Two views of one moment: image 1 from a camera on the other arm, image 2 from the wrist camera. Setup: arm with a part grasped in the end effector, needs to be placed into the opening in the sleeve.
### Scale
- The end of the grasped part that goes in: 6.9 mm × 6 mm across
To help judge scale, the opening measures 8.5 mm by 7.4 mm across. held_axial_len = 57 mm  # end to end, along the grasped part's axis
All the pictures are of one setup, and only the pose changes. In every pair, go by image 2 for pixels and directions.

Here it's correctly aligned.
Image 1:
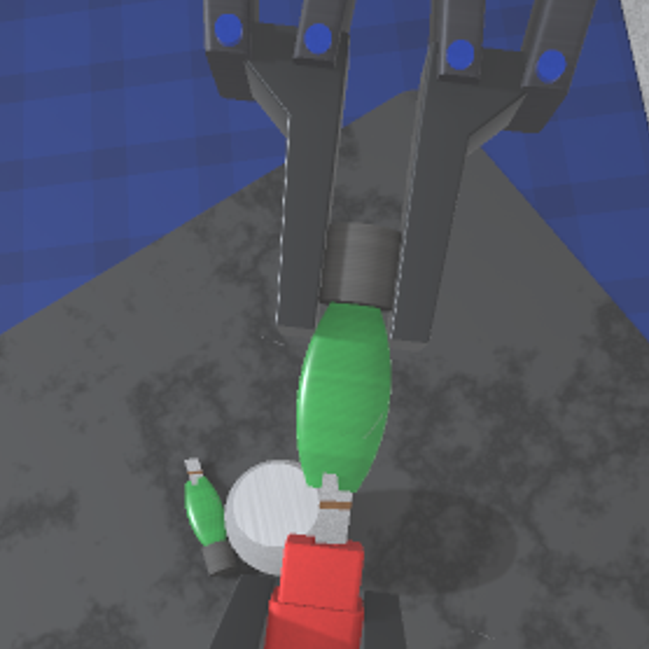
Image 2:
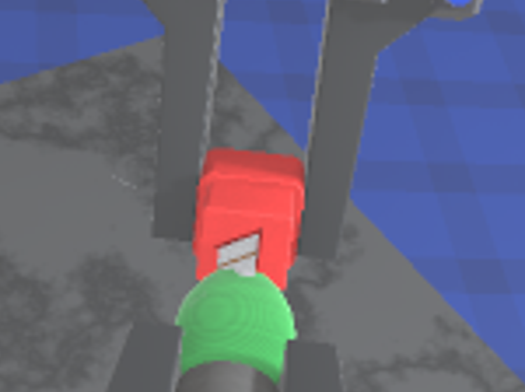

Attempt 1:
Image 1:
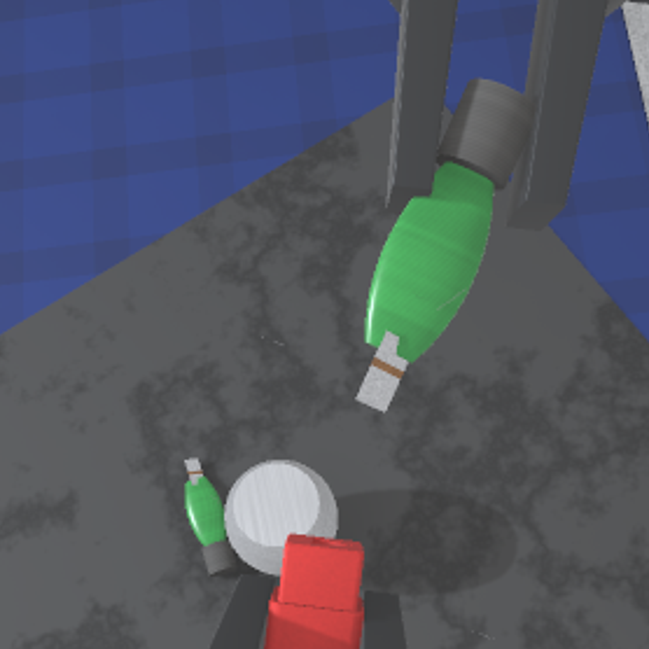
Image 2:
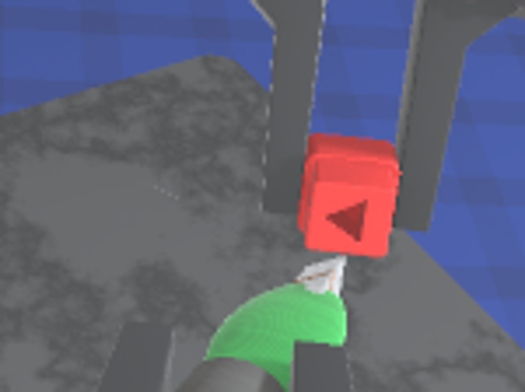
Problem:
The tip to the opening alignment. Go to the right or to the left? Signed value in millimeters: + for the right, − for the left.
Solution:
4

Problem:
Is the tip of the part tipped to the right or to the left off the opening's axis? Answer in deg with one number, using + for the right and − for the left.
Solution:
16.6

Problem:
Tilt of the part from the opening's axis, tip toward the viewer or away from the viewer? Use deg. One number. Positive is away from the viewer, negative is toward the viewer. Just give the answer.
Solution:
3.6

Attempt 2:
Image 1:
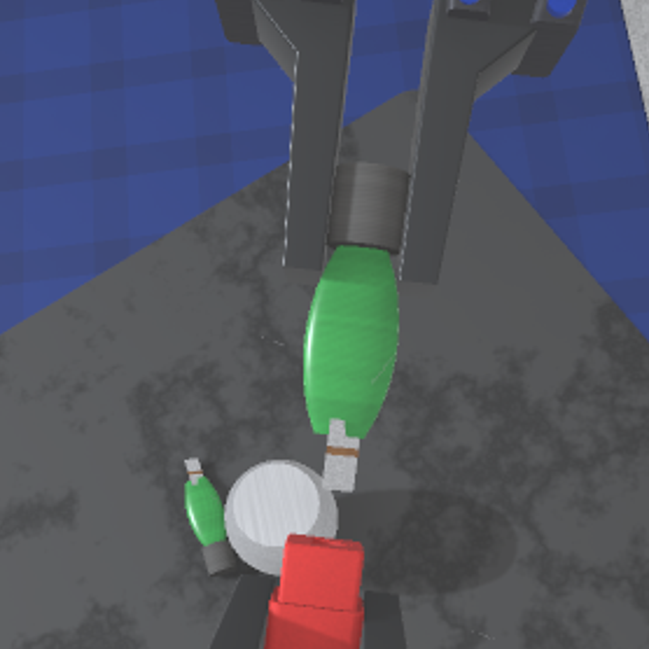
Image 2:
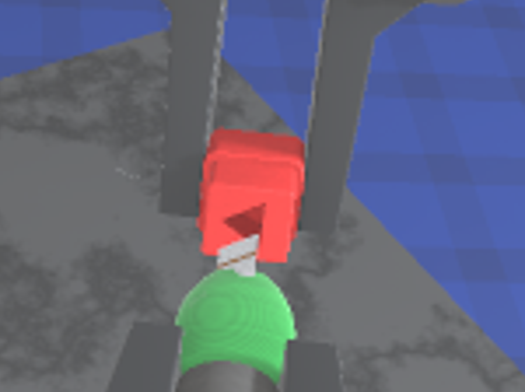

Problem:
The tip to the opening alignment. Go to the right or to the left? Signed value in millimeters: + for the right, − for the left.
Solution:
0

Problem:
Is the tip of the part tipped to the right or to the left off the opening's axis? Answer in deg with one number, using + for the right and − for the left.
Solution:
0.0

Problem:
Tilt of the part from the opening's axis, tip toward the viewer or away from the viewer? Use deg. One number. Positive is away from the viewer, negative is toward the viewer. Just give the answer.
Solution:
0.0

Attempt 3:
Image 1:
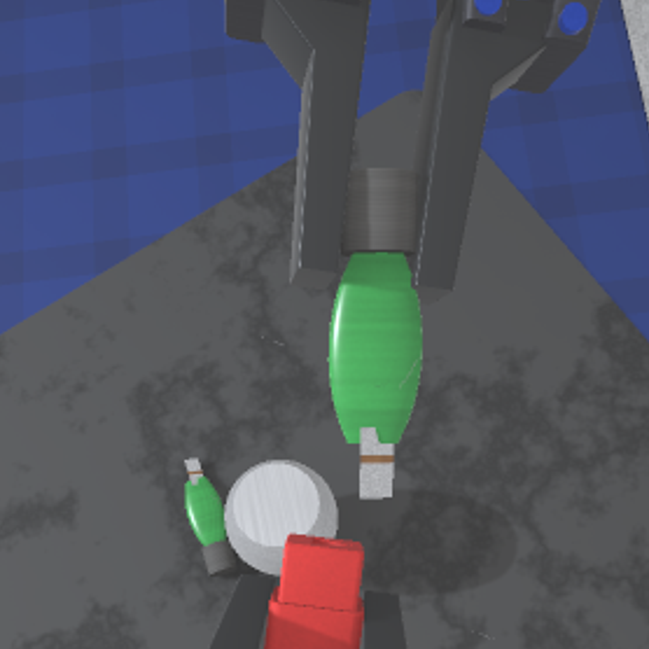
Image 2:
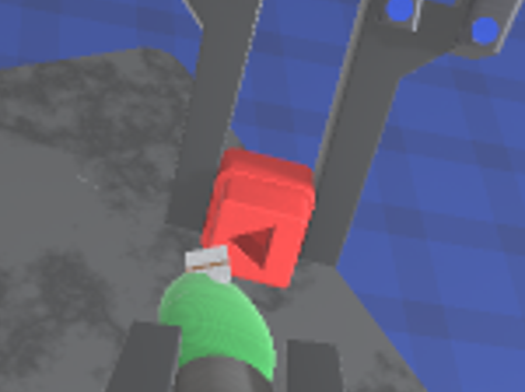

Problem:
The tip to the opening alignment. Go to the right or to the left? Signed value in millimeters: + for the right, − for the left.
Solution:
8

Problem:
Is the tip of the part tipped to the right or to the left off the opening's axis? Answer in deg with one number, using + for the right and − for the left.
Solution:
-6.4

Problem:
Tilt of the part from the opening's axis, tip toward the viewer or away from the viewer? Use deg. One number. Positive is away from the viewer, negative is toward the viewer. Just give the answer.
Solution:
1.4
